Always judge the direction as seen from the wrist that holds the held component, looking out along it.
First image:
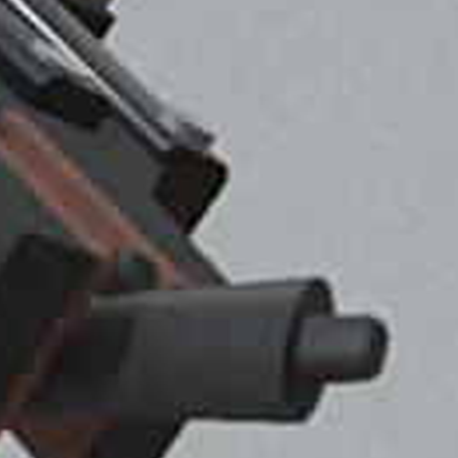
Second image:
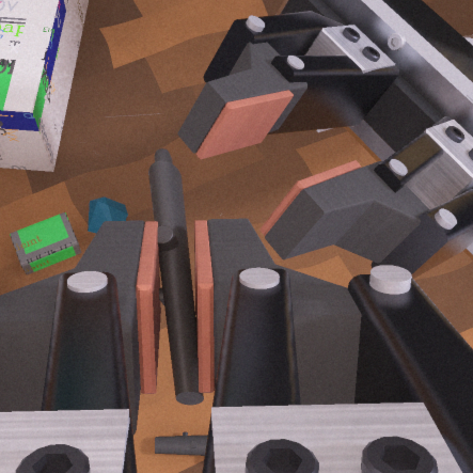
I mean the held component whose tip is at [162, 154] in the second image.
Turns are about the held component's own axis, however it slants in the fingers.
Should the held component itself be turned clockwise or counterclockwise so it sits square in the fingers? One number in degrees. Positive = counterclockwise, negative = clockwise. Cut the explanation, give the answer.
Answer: -13
